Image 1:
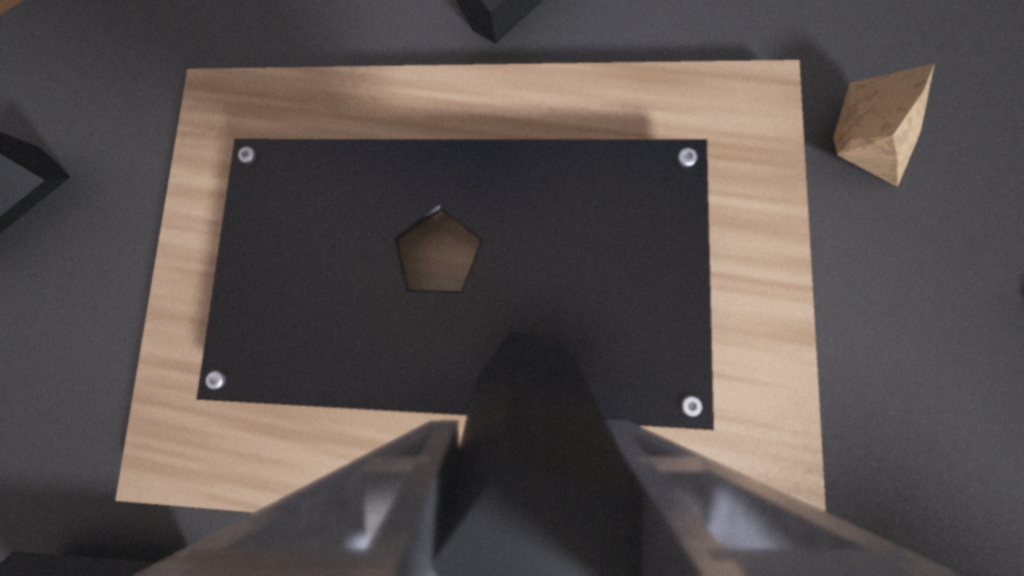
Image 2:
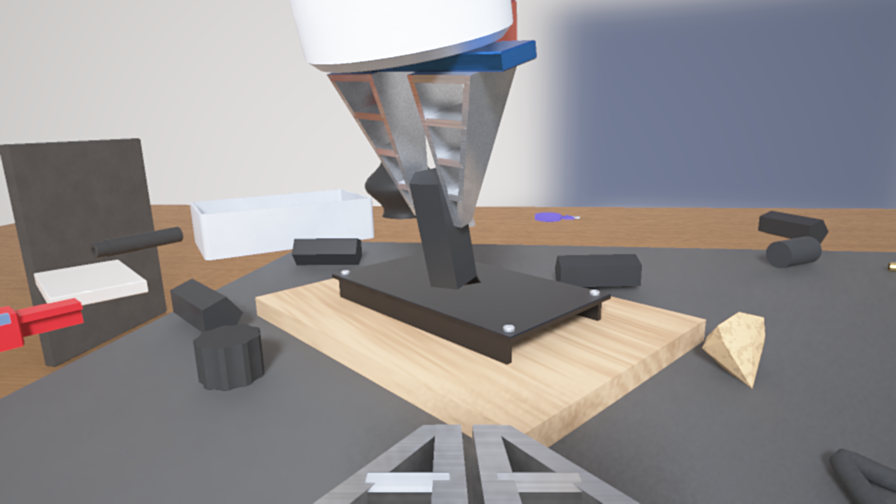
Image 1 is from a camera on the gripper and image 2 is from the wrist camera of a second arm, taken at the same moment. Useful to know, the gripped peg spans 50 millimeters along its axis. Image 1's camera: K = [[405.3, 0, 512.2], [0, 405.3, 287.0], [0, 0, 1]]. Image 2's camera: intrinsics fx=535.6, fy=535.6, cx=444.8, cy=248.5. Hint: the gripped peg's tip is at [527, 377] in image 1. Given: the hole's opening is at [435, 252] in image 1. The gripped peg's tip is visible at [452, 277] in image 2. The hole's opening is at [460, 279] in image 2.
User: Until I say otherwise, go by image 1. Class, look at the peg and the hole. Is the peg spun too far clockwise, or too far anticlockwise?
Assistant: anticlockwise
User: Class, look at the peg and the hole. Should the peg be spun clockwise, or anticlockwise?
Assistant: clockwise
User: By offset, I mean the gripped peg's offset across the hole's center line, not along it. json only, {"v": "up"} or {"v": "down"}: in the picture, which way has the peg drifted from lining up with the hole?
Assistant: {"v": "down"}
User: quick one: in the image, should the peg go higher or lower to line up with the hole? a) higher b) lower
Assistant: a
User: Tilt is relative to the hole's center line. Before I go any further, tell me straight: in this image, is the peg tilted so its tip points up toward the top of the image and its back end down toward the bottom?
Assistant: Yes
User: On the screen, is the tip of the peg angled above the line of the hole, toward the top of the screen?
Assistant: Yes
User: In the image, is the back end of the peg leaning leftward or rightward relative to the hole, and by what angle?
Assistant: Rightward, 4.3°
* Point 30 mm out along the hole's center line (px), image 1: [394, 217]
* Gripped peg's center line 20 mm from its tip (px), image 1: [532, 420]
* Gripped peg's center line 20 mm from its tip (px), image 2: [445, 238]
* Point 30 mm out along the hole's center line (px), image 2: [459, 224]
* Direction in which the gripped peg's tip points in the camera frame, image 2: [0.17, 0.87, 0.46]
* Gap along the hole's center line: 13.0 mm
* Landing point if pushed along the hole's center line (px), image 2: [453, 304]
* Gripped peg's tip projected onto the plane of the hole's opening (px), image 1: [530, 373]
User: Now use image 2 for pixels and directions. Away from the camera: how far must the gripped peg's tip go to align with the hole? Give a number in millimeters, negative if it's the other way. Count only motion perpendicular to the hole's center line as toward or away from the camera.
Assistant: 39.6
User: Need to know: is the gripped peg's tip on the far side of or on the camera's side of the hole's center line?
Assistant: Camera's side
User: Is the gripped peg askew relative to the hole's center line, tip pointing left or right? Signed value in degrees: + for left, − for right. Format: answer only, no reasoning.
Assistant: -7.9
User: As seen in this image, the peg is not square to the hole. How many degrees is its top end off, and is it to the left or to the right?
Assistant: 7.9 degrees, to the left
